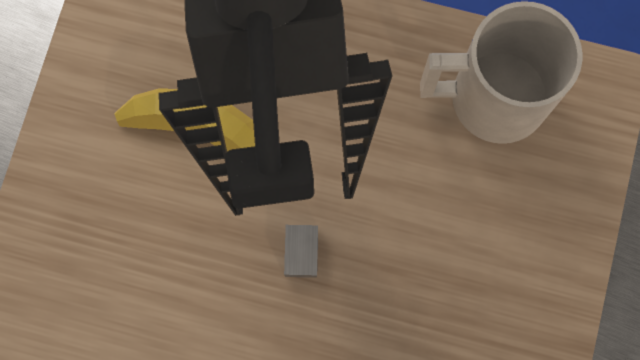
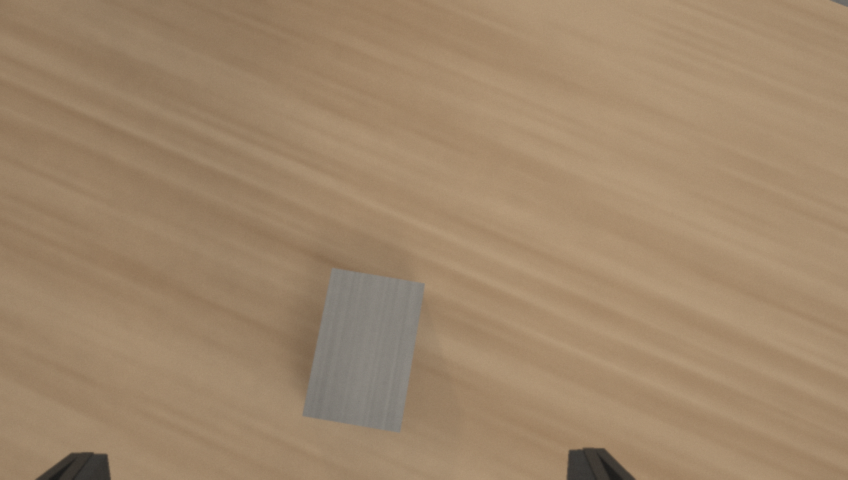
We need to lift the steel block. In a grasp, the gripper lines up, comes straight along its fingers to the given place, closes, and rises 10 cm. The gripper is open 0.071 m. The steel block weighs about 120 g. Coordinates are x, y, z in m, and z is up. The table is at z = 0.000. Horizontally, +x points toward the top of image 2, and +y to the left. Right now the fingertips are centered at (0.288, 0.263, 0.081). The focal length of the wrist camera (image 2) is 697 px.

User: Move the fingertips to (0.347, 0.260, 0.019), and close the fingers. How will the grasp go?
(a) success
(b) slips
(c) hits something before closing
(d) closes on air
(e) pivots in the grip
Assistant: d

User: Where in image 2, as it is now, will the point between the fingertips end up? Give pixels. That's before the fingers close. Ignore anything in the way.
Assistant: (379, 215)

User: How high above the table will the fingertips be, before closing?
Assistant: 0.019 m
